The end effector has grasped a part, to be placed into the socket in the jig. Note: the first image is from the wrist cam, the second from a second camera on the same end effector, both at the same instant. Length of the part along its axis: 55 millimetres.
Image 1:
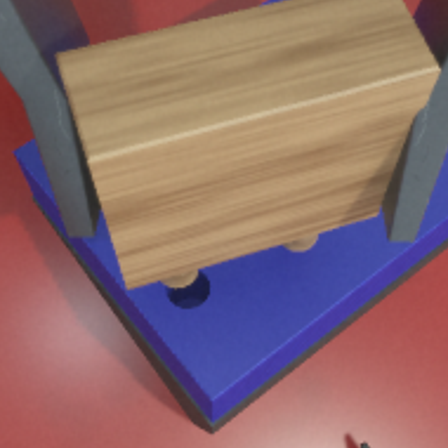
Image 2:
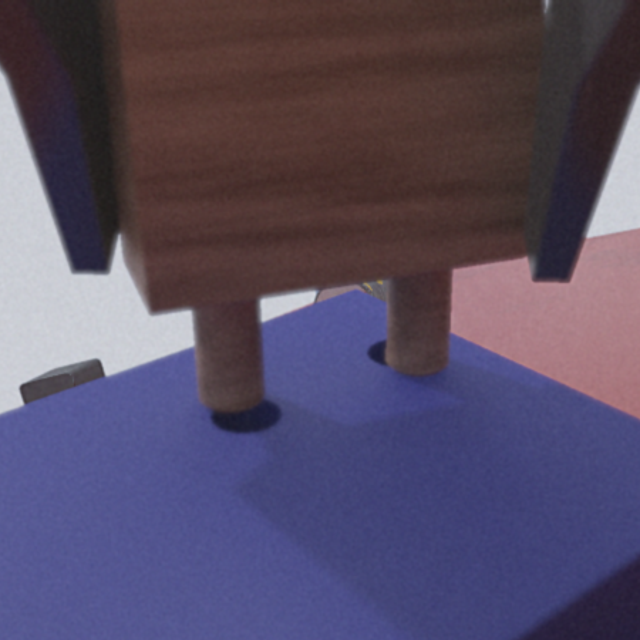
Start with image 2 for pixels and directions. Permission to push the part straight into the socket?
No. Turn the part 20° counterclockwise, as seen from its back end. Then slide it straight in.
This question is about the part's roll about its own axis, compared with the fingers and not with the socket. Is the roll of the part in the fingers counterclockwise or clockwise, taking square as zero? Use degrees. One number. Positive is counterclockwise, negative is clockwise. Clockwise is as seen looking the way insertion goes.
20
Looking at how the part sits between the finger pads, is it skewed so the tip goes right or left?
right
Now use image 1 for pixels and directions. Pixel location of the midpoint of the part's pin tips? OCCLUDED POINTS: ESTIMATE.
(238, 251)
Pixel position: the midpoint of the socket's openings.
(238, 252)
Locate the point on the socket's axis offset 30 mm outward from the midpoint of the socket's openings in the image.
(244, 169)
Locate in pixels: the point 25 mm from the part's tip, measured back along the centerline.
(242, 185)
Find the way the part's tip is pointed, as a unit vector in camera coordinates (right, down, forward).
[-0.05, 0.38, 0.92]
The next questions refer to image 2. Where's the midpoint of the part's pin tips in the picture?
(327, 380)
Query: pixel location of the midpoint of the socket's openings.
(326, 382)
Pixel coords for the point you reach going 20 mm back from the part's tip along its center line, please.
(324, 228)
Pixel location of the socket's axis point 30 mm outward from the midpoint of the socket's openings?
(322, 144)
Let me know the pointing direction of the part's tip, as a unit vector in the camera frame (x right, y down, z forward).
[0.01, 0.90, 0.45]
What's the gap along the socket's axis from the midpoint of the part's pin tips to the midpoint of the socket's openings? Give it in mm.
0 mm
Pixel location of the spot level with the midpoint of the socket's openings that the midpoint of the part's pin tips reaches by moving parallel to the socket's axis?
(327, 382)
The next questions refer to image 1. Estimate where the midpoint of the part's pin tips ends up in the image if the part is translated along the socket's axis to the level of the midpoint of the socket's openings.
(238, 252)
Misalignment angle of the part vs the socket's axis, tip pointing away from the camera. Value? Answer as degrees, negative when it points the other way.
0
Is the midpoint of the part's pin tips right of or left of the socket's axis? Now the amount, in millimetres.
0 mm
